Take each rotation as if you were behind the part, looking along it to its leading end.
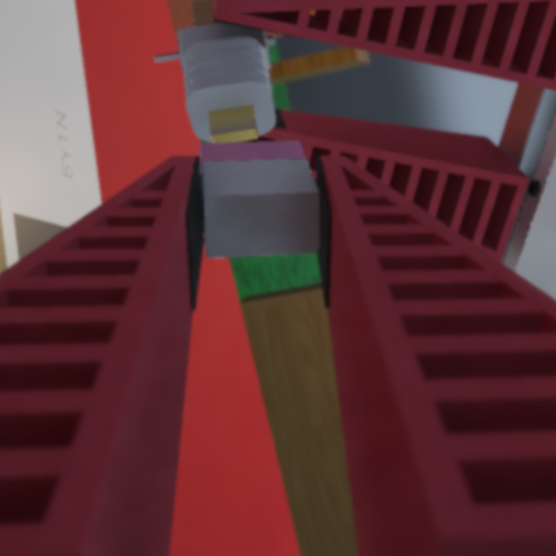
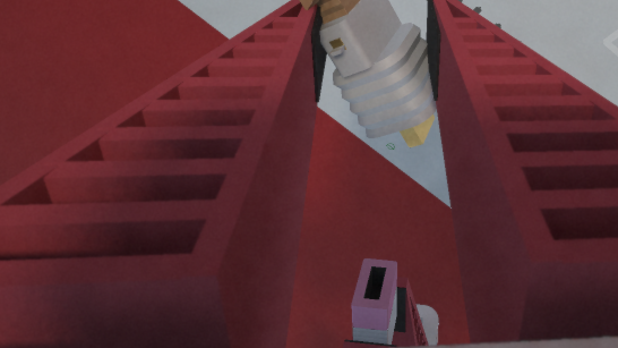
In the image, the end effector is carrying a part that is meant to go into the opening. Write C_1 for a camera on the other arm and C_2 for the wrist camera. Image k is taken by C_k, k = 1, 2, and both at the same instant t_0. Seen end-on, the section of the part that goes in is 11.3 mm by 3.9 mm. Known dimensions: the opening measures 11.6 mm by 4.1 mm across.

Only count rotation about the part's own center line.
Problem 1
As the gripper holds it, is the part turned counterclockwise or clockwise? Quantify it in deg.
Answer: clockwise, 23 degrees

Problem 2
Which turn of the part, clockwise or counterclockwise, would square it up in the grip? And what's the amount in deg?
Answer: counterclockwise, 23 degrees
